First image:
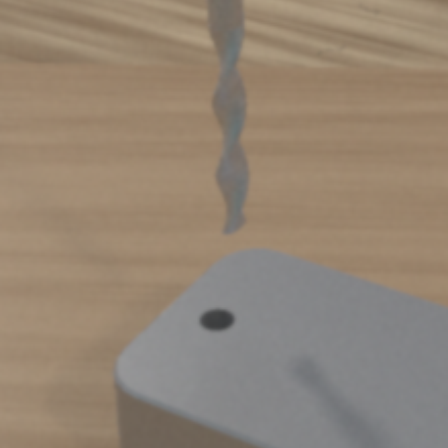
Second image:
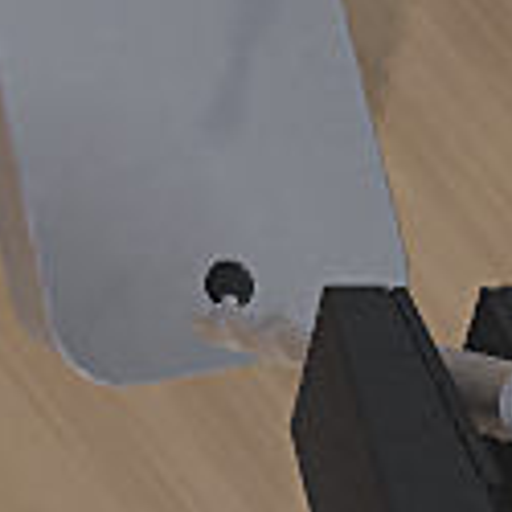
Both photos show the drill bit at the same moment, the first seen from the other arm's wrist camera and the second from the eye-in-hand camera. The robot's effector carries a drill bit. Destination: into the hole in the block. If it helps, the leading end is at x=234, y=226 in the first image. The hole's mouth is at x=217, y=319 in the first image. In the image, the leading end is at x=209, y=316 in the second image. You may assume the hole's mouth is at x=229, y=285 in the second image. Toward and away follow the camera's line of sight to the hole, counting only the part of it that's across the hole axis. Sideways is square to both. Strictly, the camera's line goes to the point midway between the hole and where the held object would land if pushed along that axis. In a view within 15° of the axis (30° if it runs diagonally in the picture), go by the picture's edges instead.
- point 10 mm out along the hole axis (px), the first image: x=213, y=259
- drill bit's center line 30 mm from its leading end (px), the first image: x=226, y=37
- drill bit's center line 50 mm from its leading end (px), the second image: x=473, y=390
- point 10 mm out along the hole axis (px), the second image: x=263, y=297
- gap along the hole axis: 11.7 mm
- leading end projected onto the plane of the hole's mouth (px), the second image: x=172, y=300
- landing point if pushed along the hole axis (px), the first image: x=237, y=296
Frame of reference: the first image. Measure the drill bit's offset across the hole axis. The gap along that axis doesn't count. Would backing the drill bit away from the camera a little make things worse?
Yes
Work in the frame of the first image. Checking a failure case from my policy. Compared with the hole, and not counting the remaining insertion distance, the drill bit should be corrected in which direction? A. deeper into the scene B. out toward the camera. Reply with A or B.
B
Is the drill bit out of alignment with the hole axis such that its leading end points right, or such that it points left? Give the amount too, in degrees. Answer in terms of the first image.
0 deg
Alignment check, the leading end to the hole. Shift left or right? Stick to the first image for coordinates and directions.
left
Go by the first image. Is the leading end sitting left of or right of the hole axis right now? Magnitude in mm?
right, 3.0 mm
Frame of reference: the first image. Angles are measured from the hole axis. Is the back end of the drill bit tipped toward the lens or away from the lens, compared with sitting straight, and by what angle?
Toward the lens, 3°
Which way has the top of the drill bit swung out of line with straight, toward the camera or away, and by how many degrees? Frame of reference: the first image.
Toward the camera, 3°
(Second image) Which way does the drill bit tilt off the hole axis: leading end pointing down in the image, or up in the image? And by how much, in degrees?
down, 3 deg
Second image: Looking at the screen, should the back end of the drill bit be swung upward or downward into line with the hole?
downward
